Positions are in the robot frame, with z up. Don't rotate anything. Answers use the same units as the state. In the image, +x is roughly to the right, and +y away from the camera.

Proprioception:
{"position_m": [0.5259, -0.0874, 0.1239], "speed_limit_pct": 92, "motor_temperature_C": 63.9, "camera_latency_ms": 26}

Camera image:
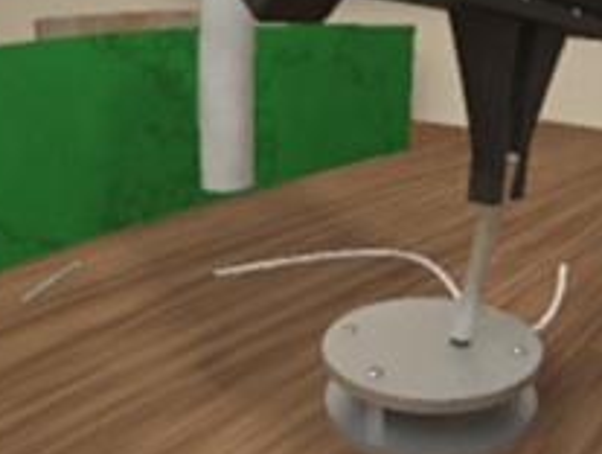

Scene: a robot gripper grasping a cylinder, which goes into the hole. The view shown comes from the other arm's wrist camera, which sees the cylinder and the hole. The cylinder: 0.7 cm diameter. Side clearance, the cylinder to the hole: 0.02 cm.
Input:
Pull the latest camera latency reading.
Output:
26 ms
